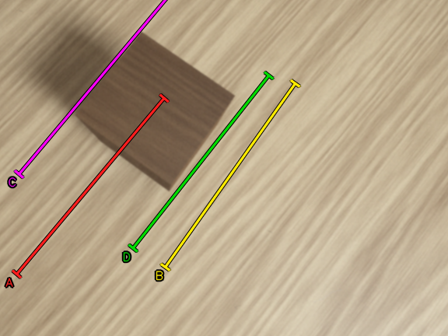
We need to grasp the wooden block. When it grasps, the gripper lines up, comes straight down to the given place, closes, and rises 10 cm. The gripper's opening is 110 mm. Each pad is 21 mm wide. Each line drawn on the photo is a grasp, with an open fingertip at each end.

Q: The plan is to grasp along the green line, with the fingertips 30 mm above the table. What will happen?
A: It's held firmly, and lifts cleanly.
